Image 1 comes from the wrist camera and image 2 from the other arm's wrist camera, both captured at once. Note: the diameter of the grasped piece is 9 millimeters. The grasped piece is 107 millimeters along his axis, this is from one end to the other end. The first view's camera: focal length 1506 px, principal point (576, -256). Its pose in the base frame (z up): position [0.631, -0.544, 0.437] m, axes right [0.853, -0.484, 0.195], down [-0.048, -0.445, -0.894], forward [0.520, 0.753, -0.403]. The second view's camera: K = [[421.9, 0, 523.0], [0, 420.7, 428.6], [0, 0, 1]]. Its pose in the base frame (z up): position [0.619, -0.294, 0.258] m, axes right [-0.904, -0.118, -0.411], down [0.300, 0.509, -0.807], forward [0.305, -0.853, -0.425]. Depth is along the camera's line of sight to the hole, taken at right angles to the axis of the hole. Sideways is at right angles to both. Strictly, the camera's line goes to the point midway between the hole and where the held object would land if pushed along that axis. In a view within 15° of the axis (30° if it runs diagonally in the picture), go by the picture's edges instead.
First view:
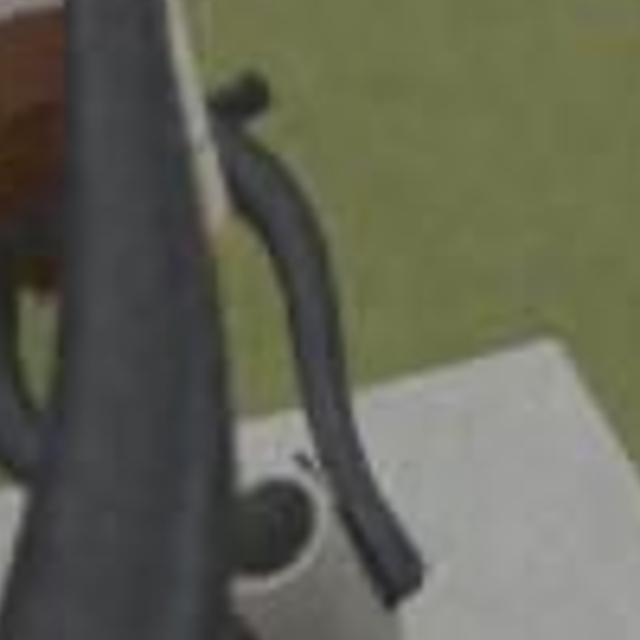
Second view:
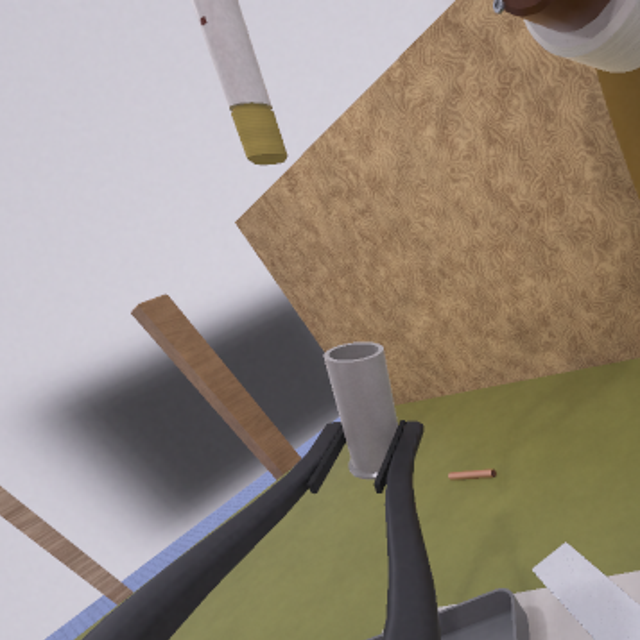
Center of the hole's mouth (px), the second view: (354, 351)
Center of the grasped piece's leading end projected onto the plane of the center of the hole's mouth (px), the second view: (321, 355)
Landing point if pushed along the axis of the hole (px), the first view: (309, 469)
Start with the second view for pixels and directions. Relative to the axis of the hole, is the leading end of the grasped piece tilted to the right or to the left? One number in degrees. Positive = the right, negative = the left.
4
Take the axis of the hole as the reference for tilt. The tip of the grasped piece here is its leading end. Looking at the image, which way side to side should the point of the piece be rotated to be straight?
Left
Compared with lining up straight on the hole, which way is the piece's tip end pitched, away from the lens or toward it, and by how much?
Toward the lens, 7°
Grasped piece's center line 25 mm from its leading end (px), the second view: (223, 27)
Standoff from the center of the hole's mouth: 49.5 mm
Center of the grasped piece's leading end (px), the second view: (269, 162)
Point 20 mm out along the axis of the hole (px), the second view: (339, 284)
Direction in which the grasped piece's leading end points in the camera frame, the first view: [0.02, 0.81, 0.58]
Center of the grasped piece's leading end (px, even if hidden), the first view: (204, 266)
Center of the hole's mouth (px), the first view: (267, 526)
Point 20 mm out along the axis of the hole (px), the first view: (224, 452)
